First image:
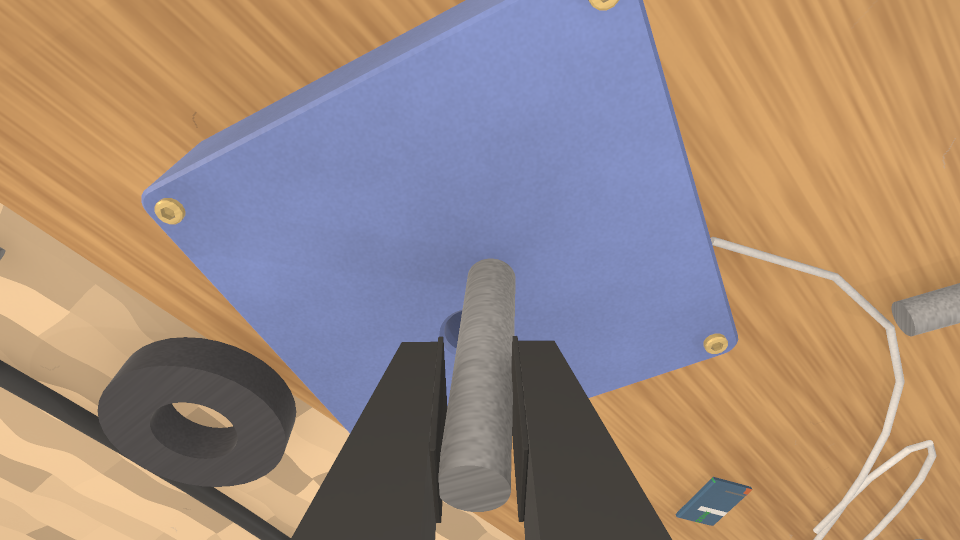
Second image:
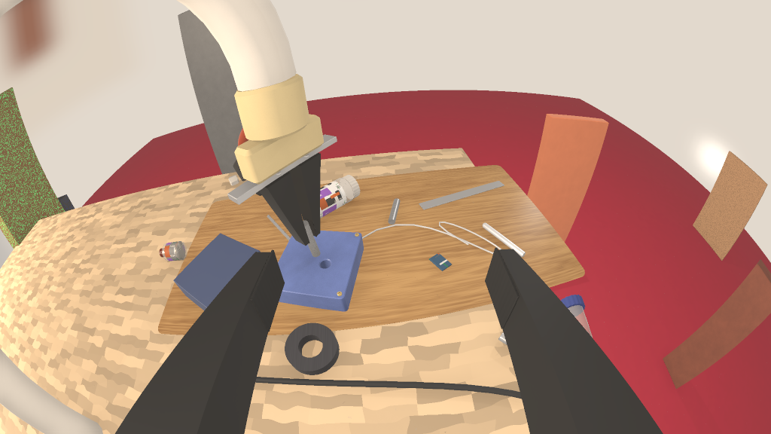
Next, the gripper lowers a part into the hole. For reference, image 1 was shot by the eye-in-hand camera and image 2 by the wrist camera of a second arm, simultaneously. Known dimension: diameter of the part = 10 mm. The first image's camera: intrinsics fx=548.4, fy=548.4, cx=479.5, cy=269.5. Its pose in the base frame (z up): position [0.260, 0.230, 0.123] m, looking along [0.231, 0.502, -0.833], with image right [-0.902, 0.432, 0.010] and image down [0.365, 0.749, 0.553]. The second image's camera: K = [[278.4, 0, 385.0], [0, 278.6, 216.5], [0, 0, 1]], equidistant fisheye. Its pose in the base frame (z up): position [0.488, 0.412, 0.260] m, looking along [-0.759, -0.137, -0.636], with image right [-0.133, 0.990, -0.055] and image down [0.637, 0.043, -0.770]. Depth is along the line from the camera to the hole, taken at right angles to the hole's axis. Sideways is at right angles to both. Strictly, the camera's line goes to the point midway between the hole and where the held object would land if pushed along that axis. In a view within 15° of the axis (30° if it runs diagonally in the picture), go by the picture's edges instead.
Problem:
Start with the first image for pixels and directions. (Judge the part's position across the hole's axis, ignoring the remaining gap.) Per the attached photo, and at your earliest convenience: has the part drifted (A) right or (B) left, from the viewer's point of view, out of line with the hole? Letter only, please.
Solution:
A
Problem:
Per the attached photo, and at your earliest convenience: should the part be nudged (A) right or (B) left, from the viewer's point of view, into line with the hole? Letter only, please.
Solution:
B
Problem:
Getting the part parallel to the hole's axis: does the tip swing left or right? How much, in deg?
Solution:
left, 4.4 degrees
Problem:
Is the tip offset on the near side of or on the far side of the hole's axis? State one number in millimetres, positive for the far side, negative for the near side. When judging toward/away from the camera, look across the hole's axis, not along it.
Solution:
-17.4
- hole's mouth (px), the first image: (472, 334)
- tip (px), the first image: (491, 278)
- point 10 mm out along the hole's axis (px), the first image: (472, 364)
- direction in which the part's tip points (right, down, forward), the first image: [0.07, -0.55, 0.83]
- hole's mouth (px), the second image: (325, 263)
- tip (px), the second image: (316, 253)
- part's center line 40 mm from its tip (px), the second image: (306, 230)
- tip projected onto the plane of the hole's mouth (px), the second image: (316, 255)
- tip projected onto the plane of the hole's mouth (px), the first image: (491, 271)
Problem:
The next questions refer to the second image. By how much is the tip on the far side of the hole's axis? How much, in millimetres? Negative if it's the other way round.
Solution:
16.8
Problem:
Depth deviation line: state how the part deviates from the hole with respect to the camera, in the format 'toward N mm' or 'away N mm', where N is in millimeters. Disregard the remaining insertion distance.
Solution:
away 16.8 mm
